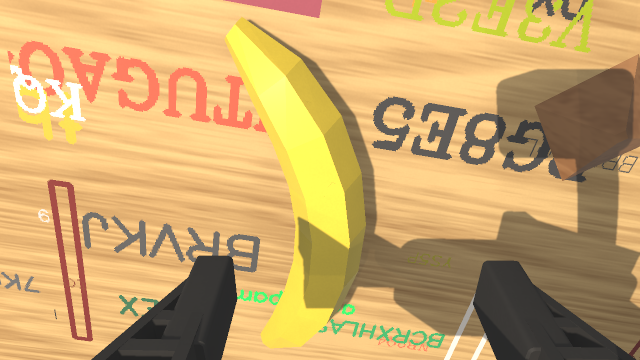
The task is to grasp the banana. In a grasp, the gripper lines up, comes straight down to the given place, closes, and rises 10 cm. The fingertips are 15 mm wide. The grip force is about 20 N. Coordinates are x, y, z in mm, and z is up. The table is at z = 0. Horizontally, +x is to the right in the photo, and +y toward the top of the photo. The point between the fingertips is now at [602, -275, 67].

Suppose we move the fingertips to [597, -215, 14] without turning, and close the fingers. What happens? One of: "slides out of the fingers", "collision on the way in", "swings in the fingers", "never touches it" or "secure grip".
slides out of the fingers
